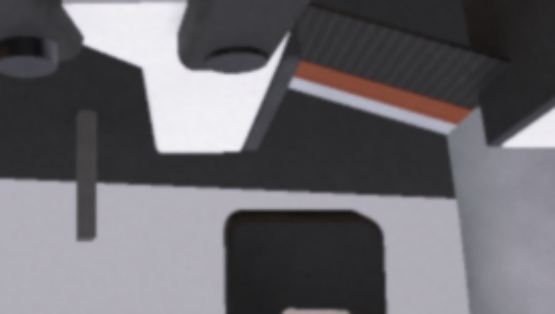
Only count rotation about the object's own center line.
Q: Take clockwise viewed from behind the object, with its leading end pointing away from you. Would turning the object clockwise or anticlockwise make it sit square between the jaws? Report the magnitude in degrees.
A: 19 degrees anticlockwise
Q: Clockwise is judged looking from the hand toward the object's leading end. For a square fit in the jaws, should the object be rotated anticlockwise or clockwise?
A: anticlockwise
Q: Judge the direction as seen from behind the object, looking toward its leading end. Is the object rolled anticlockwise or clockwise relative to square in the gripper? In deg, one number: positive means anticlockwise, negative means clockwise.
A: -19
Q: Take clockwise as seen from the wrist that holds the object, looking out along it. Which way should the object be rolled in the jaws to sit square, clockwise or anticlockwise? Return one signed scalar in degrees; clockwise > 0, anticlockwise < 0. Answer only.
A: -19
